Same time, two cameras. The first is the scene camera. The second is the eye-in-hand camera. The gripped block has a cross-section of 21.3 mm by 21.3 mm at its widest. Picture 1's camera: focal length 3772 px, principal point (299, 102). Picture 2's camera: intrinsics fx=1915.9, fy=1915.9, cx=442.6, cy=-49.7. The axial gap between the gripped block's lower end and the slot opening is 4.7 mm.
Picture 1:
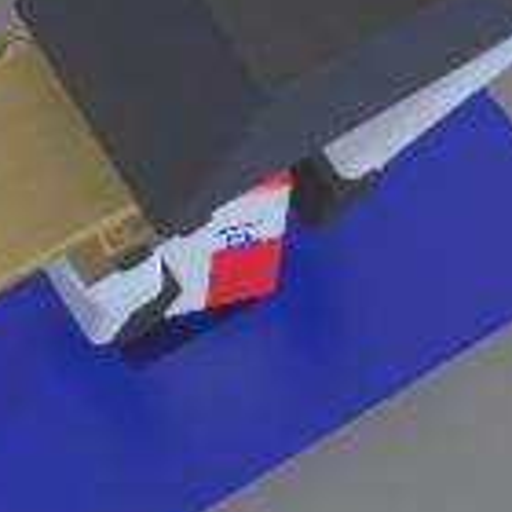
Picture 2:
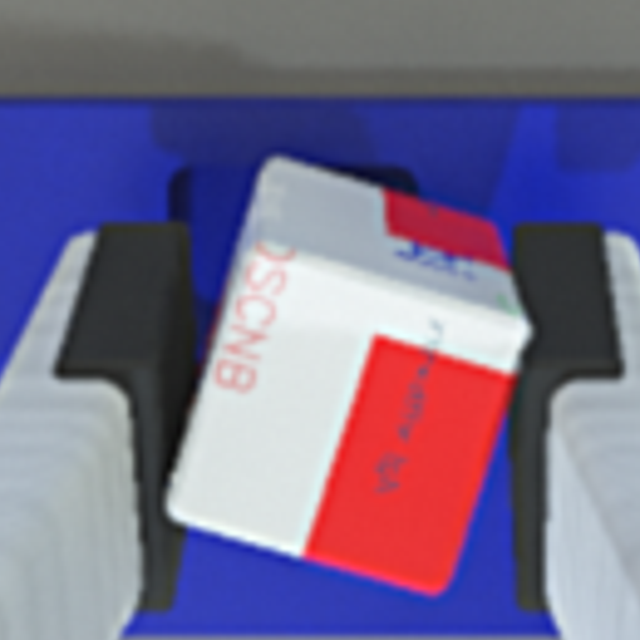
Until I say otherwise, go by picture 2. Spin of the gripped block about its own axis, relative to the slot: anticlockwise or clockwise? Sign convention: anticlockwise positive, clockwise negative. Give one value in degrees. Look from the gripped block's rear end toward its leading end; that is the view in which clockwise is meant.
-18

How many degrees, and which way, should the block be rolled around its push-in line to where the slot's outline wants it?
18° counterclockwise.

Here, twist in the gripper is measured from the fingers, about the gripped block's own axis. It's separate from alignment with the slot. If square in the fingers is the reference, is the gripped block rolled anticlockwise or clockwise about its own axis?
clockwise

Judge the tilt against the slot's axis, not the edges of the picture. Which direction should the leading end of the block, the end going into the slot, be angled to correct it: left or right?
right
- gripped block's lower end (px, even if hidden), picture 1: (186, 247)
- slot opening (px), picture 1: (156, 279)
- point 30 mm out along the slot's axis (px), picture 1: (157, 178)
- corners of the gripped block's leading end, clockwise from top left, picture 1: (101, 205), (231, 176), (270, 290), (138, 320)
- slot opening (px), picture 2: (293, 288)
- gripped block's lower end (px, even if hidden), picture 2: (348, 303)
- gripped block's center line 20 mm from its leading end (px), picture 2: (348, 375)
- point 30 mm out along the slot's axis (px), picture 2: (262, 396)
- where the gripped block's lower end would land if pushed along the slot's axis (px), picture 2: (350, 288)
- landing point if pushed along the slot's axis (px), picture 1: (185, 262)

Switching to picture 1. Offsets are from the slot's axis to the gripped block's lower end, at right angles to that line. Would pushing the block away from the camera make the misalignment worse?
Yes

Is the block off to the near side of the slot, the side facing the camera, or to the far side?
far

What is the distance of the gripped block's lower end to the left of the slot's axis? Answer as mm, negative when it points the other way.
-4

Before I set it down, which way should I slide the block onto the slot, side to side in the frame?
Left
